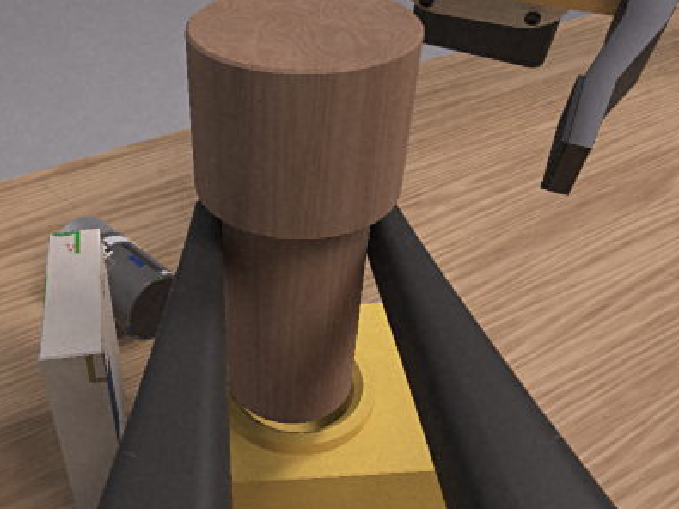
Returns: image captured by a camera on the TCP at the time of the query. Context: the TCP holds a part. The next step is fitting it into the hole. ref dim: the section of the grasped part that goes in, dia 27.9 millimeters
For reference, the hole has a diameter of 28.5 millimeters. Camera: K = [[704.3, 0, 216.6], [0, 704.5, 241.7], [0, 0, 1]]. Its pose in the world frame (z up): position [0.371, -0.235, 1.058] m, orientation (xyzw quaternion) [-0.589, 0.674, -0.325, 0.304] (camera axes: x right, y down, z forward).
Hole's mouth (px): [294, 378]
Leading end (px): [288, 373]
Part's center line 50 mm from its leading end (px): [296, 186]
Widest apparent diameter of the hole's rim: 119 px
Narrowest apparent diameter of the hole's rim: 89 px
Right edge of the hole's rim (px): [354, 382]
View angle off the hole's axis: 42°
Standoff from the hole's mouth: 8.6 mm
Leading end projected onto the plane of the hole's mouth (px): [287, 399]
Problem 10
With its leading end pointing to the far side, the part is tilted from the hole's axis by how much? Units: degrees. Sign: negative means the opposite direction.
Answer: 0
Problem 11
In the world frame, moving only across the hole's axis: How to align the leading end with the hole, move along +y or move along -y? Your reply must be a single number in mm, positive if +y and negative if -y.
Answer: -3.0
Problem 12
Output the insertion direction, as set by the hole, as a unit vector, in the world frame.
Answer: [0.00, 0.00, -1.00]
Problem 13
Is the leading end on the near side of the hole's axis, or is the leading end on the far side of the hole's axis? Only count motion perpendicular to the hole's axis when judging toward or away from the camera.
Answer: Near side
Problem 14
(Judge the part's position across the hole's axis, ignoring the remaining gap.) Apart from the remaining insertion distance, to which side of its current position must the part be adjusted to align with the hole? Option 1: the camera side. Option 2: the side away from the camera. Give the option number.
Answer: 2
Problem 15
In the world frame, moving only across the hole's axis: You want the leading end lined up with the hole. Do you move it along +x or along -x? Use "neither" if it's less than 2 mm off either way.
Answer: +x
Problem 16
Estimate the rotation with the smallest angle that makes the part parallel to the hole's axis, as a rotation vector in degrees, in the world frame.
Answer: [0, 0, 0]
